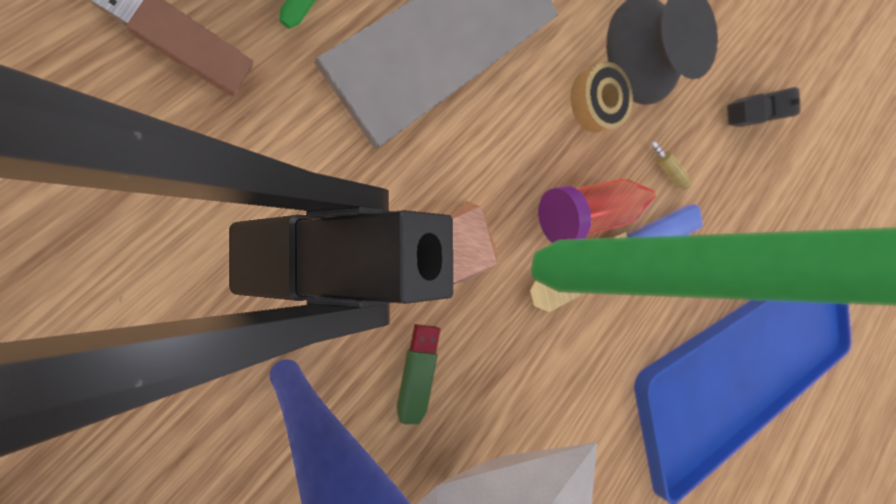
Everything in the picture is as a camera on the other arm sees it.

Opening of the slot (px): (429, 256)

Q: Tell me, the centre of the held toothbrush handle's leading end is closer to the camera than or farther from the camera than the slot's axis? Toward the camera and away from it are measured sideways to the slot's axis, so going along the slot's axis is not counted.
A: Closer

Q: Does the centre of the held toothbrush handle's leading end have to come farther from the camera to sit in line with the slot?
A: Yes

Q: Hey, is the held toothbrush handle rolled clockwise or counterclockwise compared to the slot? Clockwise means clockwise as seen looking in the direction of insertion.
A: Clockwise

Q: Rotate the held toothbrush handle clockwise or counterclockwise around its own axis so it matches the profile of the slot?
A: Counterclockwise

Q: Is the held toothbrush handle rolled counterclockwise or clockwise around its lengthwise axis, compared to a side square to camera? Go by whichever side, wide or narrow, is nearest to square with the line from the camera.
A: Clockwise

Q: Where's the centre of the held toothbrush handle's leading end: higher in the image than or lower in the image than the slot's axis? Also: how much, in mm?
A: Lower, 1.7 mm

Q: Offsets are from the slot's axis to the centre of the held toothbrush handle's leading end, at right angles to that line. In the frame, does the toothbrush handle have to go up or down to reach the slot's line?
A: It has to go up in the frame.
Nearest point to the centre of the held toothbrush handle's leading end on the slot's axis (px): (550, 255)
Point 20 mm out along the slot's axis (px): (513, 256)

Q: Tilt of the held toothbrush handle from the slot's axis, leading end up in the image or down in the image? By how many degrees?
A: 0°

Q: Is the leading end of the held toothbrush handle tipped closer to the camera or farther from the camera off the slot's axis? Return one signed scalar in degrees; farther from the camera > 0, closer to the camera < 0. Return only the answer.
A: 0
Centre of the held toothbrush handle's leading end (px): (537, 265)
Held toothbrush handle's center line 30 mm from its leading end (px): (764, 266)
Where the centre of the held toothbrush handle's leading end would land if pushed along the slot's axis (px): (414, 265)
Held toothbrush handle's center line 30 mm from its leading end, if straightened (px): (764, 267)
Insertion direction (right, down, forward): [-0.78, 0.01, 0.63]
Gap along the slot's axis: 27.2 mm
